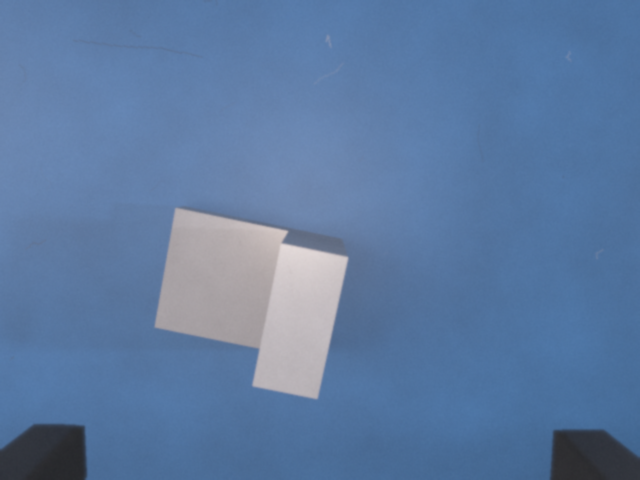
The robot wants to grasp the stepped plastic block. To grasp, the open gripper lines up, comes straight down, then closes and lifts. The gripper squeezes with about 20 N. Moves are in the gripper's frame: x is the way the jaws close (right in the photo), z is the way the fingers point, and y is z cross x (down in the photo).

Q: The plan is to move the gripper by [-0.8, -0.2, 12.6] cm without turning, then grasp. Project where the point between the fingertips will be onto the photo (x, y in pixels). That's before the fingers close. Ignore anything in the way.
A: [301, 299]

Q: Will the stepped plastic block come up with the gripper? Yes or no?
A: Yes

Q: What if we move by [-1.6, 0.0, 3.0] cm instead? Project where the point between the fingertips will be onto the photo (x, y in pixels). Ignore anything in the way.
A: [255, 391]

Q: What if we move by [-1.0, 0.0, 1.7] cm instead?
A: [274, 415]

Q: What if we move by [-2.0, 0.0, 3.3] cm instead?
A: [245, 387]

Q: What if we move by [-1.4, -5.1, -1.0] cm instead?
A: [240, 201]

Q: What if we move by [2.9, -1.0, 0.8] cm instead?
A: [452, 392]
